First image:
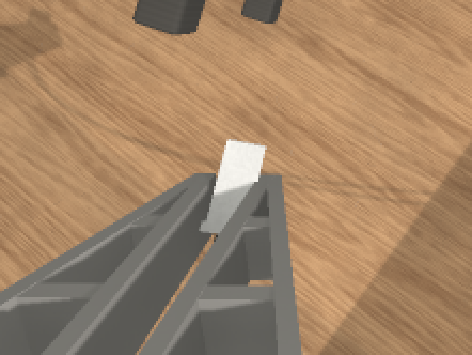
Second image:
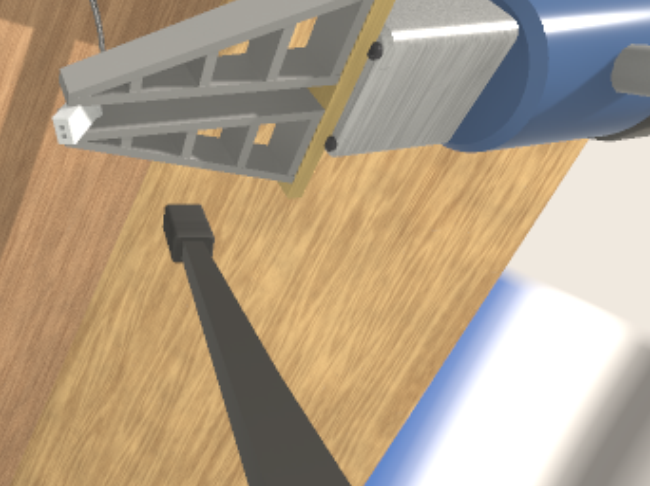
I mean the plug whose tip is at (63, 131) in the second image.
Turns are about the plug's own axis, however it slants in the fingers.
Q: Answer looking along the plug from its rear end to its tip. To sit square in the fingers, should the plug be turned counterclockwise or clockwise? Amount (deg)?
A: 20 deg counterclockwise

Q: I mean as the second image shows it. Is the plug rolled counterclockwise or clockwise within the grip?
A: Counterclockwise

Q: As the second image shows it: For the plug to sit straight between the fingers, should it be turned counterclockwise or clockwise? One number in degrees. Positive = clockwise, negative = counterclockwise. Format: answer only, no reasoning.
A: 20

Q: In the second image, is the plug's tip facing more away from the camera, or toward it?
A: Toward
